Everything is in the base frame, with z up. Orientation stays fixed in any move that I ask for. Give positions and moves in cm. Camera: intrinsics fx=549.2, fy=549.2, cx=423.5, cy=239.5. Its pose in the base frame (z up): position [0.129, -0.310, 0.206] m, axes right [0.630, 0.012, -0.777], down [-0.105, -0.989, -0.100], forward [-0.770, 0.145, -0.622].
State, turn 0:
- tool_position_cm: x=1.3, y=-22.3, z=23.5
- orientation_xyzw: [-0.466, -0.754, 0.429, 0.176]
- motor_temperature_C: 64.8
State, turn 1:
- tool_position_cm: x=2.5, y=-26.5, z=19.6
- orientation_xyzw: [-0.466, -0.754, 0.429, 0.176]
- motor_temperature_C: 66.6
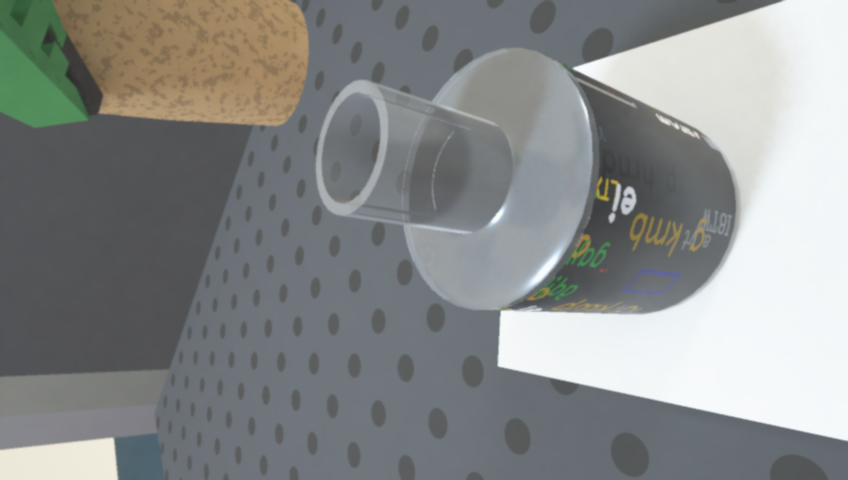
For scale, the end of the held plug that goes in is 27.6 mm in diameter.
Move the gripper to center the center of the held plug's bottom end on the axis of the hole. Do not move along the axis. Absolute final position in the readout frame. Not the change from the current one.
x=1.1, y=-27.4, z=19.6
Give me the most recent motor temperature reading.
66.6 C
